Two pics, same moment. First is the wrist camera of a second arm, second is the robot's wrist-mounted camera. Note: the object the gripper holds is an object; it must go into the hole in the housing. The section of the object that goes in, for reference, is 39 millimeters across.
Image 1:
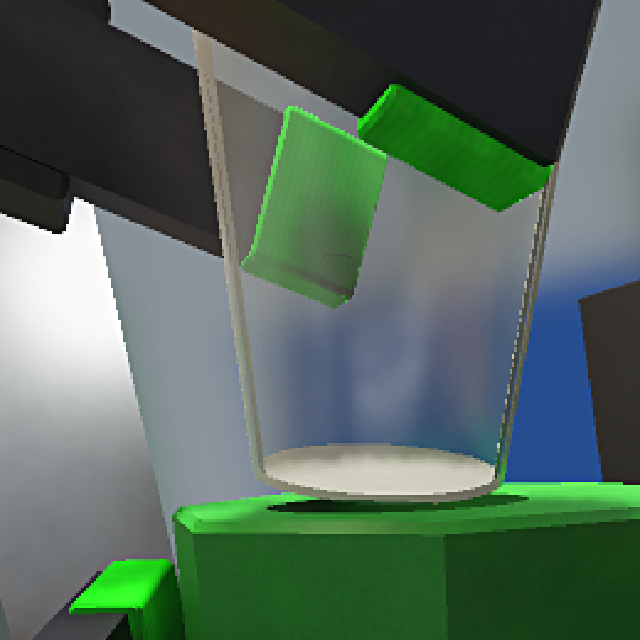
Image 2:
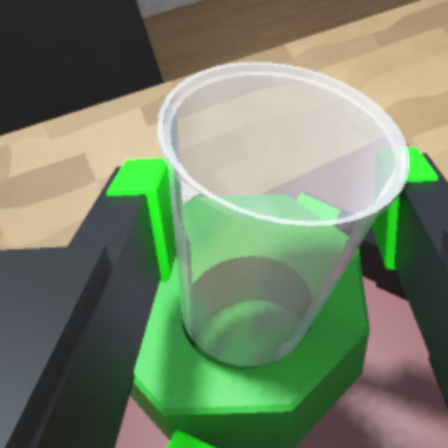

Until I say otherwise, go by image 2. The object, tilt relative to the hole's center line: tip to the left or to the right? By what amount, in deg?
Left, 12°
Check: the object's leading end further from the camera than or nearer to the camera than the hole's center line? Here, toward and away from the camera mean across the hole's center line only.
Nearer
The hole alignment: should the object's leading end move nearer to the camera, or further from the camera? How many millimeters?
Further, 3 mm
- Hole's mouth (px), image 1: [399, 501]
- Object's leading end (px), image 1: [380, 472]
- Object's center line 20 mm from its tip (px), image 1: [383, 339]
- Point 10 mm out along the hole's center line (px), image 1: [396, 438]
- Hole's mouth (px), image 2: [247, 307]
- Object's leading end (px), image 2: [246, 307]
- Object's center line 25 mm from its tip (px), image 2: [258, 256]
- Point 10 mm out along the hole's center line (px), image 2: [245, 289]
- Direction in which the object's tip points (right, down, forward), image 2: [-0.19, 0.69, 0.70]
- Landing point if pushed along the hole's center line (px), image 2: [247, 315]
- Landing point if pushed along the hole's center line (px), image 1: [382, 502]
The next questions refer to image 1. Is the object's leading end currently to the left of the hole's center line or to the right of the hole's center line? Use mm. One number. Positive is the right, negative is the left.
-3
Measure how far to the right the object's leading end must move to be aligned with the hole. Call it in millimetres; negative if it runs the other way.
3
